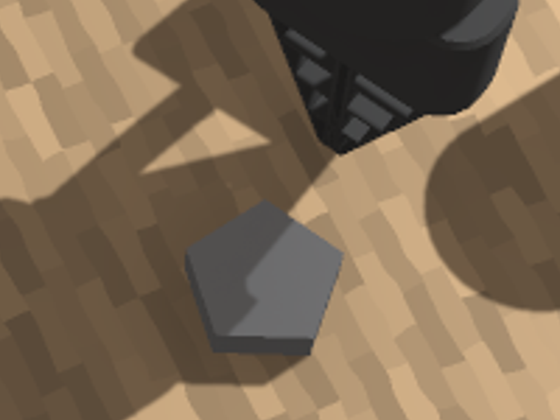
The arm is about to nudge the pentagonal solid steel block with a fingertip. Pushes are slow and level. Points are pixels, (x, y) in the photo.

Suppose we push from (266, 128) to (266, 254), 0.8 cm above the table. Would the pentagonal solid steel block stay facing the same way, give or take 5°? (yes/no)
yes
